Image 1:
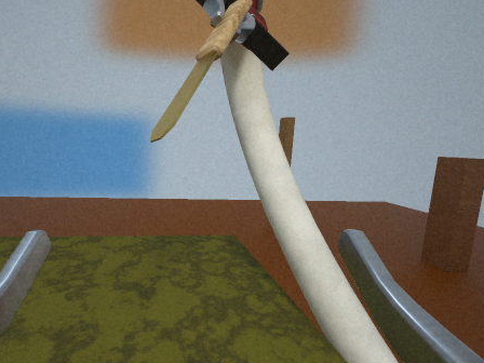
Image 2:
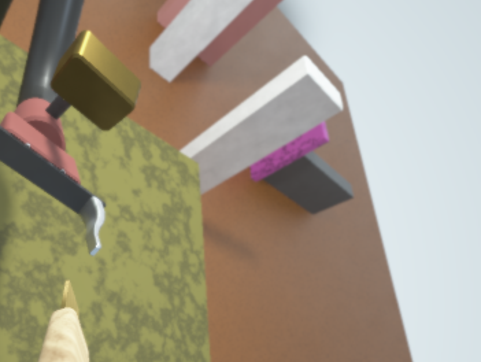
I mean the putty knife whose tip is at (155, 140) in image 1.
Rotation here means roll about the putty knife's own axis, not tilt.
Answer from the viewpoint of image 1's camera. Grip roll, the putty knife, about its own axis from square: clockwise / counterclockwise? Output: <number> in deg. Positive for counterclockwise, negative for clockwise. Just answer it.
-17
